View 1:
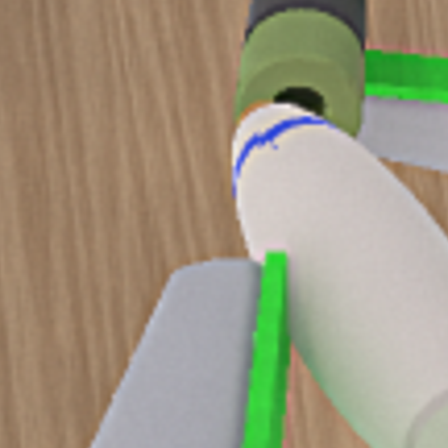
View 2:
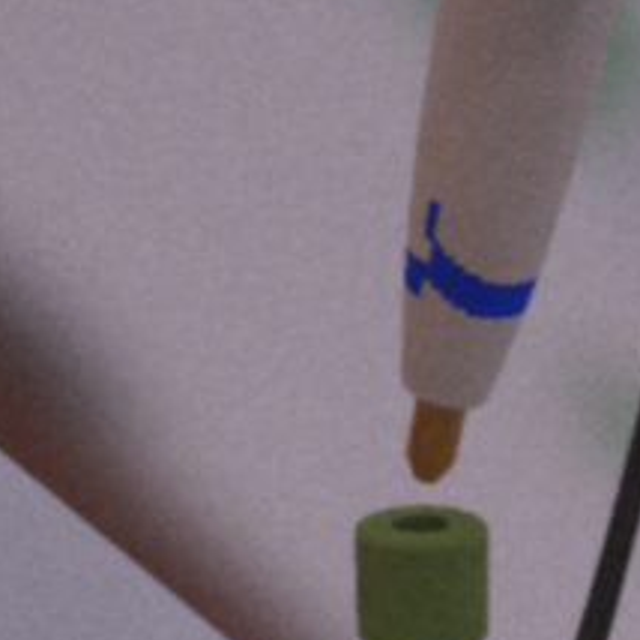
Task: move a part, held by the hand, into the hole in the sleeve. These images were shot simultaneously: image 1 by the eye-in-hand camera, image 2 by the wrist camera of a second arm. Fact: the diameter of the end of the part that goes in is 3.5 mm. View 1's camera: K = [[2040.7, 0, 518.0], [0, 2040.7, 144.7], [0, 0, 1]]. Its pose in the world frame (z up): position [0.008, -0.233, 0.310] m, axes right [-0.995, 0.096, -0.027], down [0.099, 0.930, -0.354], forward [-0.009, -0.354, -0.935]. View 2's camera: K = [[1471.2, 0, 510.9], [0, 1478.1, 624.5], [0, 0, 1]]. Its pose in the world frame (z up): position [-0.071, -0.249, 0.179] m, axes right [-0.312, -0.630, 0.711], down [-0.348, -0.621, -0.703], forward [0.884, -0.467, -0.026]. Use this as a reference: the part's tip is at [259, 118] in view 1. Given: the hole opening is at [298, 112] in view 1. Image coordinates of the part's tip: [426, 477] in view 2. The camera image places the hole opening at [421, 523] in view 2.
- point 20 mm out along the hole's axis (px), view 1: [284, 254]
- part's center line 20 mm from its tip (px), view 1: [317, 209]
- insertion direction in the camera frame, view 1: [-0.05, -0.45, 0.89]
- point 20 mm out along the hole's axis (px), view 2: [417, 218]
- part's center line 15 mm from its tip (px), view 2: [470, 271]
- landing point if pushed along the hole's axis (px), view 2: [426, 511]
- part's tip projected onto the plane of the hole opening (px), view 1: [261, 103]

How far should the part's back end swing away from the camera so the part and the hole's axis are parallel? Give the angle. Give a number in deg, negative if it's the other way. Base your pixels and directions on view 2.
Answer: +12

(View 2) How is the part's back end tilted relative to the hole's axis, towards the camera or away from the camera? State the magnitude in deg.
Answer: 12° towards

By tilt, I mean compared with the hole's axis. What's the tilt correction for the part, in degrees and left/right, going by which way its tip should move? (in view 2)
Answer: 11° right

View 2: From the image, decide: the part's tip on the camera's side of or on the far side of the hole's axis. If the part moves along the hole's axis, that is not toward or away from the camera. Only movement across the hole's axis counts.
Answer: far side

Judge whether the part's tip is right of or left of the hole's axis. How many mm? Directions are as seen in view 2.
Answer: 0.3 mm right
